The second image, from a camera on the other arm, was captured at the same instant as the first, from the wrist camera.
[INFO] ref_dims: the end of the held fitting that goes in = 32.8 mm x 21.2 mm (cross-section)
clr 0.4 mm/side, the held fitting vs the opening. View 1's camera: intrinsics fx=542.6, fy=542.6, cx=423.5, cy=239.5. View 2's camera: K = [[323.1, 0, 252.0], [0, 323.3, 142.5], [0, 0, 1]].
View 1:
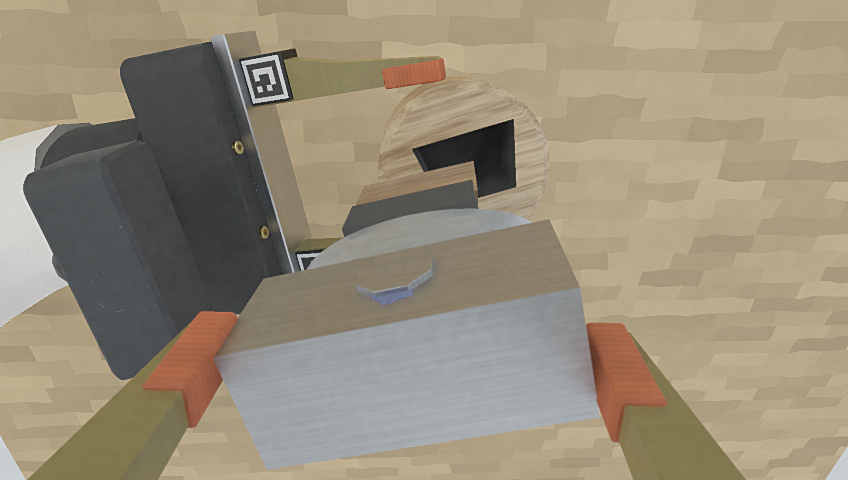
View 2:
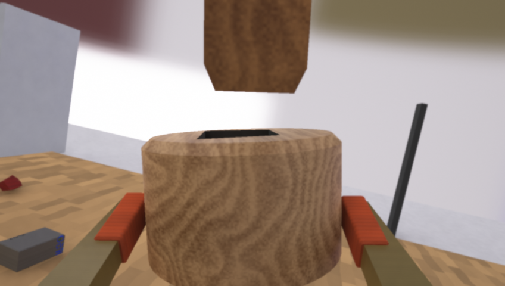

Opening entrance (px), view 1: [471, 166]
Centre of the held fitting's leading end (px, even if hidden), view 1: [427, 200]
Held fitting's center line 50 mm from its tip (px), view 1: [419, 277]
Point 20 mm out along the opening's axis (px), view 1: [479, 181]
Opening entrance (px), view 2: [237, 133]
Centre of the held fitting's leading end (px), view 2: [253, 90]
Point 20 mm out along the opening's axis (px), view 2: [235, 65]
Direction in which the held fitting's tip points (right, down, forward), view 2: [-0.04, 0.98, 0.19]
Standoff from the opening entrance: 11.7 mm
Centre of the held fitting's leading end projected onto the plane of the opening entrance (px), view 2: [254, 137]
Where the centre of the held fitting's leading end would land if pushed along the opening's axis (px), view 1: [425, 191]
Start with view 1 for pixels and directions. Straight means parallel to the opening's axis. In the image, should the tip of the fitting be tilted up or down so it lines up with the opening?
down
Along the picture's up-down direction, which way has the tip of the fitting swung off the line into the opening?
Upward
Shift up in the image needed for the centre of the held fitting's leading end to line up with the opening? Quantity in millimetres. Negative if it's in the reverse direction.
+8.0
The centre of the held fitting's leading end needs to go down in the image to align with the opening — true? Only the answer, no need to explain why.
No
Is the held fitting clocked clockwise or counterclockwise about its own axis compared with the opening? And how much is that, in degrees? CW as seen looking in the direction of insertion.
Clockwise, 2.3°
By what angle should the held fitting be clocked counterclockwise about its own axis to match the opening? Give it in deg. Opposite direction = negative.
+2.3
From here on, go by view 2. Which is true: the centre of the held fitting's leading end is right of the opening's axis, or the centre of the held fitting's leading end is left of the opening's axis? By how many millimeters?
Right, 4.5 mm
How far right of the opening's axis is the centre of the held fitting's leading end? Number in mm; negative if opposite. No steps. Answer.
+4.5
